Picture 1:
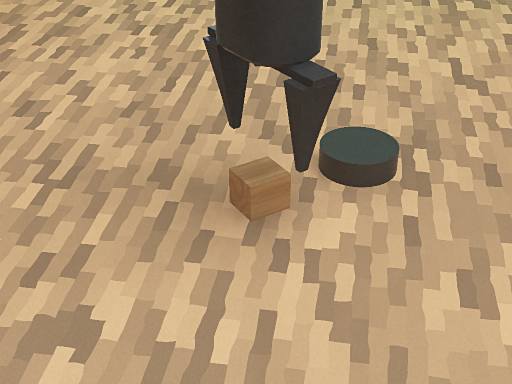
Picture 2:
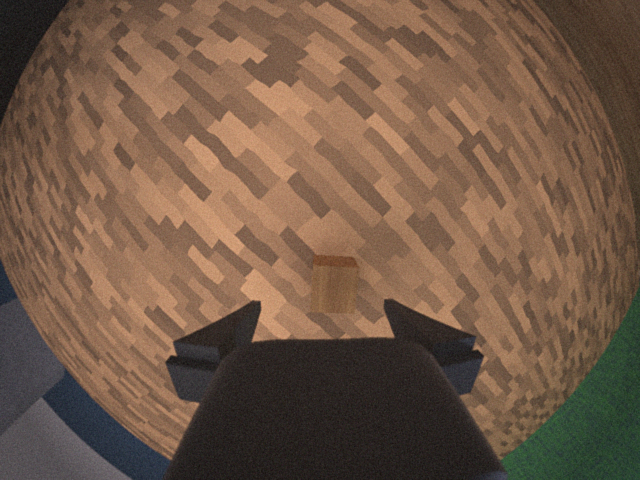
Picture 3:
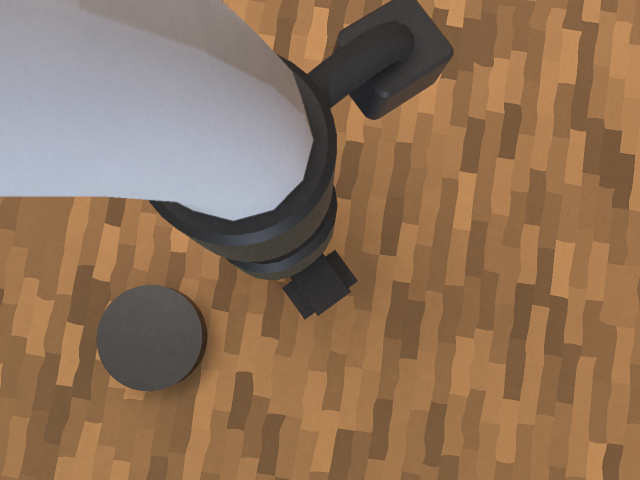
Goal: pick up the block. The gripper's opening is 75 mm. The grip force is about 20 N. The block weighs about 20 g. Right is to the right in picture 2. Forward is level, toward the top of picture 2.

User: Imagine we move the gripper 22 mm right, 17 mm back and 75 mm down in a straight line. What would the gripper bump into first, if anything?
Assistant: The table
